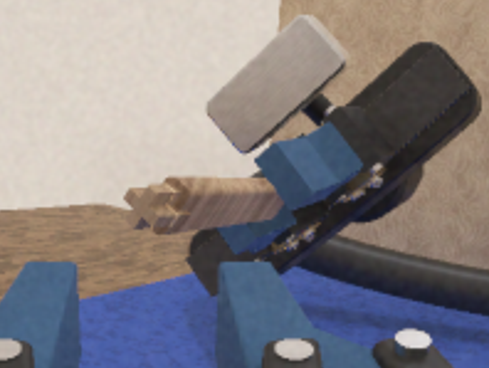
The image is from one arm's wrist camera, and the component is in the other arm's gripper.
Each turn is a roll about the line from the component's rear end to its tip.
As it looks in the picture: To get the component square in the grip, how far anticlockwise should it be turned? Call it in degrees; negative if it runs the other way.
-16

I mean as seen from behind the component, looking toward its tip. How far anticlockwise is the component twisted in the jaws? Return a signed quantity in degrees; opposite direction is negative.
-16

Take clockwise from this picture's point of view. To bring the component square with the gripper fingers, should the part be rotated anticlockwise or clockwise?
clockwise

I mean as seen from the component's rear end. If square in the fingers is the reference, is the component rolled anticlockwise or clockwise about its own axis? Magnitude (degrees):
16° clockwise
